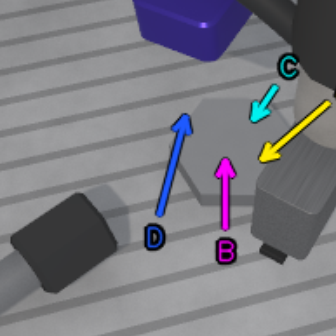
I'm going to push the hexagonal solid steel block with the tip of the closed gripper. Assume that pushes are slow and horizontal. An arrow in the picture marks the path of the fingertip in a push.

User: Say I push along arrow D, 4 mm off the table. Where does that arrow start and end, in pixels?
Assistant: From (159, 214) to (185, 117)

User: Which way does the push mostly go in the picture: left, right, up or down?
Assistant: up

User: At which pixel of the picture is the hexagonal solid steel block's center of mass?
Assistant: (234, 151)

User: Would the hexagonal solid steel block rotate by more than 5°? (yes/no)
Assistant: yes
